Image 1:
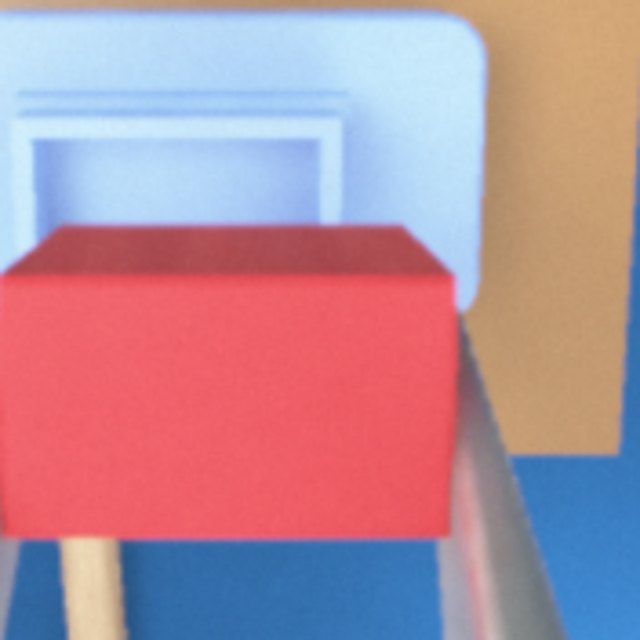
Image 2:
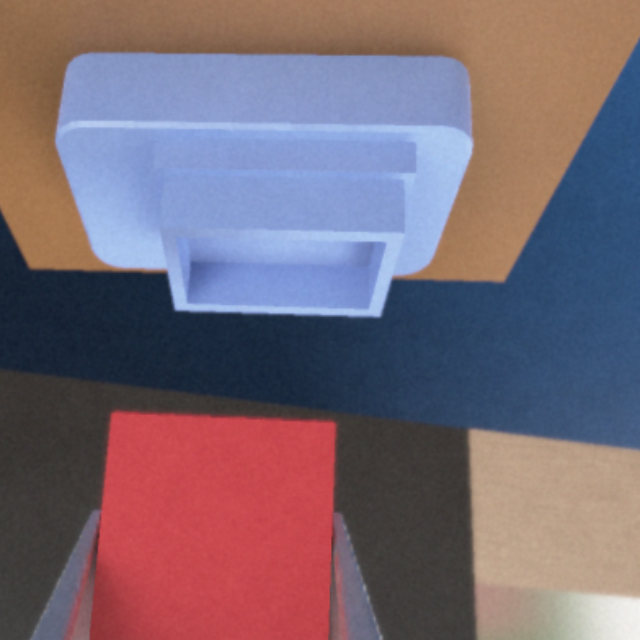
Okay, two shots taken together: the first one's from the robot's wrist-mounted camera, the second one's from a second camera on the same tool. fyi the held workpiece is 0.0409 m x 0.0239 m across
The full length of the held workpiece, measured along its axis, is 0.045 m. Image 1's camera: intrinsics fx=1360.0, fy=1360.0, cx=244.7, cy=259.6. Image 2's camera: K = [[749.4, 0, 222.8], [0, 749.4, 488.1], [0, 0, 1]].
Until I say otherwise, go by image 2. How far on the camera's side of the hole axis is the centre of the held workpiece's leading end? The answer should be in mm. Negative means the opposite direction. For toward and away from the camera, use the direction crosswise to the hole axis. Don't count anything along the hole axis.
4.0
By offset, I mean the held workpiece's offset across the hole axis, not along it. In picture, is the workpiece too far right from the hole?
No
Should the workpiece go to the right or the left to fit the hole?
It should go to the right.
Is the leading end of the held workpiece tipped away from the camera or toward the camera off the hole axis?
Toward
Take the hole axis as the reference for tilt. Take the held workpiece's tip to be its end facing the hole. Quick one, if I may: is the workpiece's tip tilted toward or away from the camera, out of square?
Toward
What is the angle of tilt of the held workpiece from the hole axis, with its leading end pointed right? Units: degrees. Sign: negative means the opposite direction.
0
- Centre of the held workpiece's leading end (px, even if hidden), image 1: (232,321)
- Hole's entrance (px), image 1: (177,224)
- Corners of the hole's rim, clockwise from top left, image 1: (31,138), (321,138), (319,307), (37,306)
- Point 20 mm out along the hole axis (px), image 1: (168,252)
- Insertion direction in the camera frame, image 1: [0.01, -0.22, 0.98]
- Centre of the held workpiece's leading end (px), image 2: (225,433)
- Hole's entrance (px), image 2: (278,275)
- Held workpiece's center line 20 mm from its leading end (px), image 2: (219,533)
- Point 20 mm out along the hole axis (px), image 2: (274,358)
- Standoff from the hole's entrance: 39.0 mm
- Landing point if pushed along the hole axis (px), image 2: (236,262)
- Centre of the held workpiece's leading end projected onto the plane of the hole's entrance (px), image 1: (238,252)
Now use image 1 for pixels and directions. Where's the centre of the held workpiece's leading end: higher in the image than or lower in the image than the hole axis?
Lower
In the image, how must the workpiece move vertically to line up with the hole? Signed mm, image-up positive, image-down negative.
+4.3 mm
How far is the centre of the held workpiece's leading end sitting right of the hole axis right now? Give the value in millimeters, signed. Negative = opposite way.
9.0
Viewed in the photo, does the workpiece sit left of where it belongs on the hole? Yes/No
No
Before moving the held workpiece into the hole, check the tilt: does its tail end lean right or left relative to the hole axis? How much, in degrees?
0°
